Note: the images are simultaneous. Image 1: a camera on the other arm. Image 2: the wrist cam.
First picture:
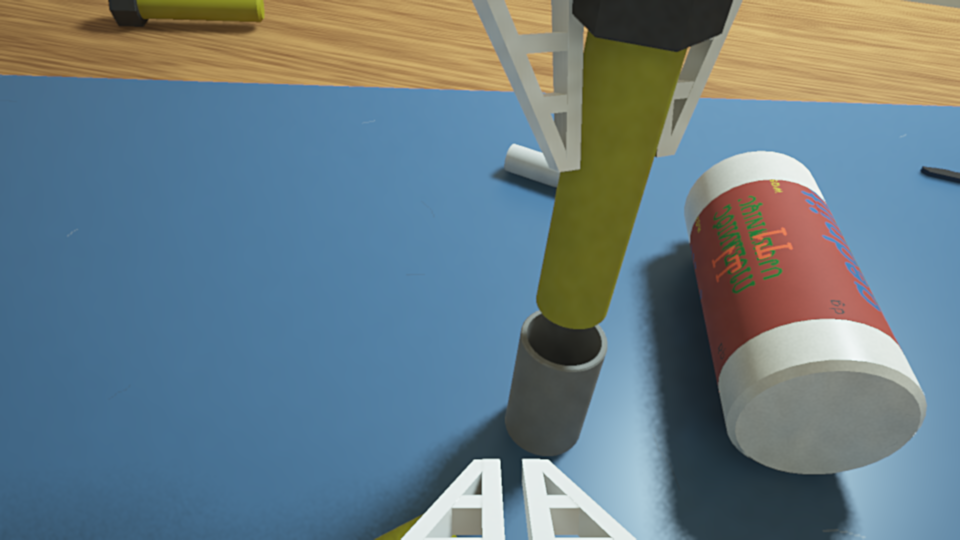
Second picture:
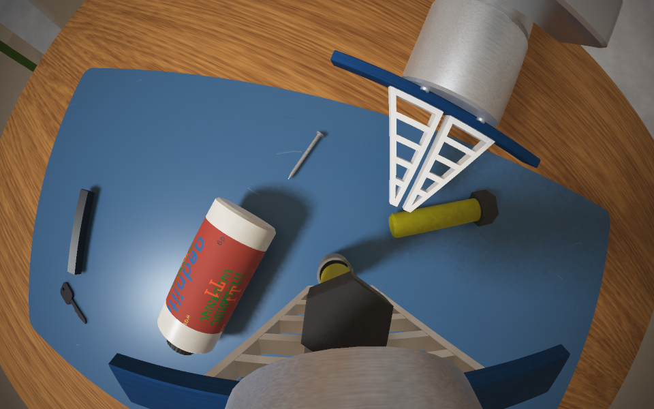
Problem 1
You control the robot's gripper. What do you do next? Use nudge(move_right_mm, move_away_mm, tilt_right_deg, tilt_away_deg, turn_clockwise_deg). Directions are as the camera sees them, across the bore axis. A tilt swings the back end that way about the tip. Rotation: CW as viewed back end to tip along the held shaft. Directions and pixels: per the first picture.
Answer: nudge(0.2, 0.1, 0, 0, 0)
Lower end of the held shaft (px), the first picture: (570, 308)
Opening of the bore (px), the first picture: (564, 336)
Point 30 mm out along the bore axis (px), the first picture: (586, 248)
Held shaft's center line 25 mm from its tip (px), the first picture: (589, 229)
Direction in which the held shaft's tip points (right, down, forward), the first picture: [-0.08, 0.75, 0.65]
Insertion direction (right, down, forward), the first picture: [-0.08, 0.75, 0.65]
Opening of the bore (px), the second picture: (335, 275)
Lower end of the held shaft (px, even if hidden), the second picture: (336, 278)
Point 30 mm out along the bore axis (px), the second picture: (337, 284)
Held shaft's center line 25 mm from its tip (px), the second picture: (338, 286)
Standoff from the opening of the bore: 11 mm
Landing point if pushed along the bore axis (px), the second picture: (336, 275)
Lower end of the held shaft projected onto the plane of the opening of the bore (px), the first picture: (563, 337)

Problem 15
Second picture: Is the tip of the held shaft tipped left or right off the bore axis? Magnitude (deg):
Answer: 0 degrees
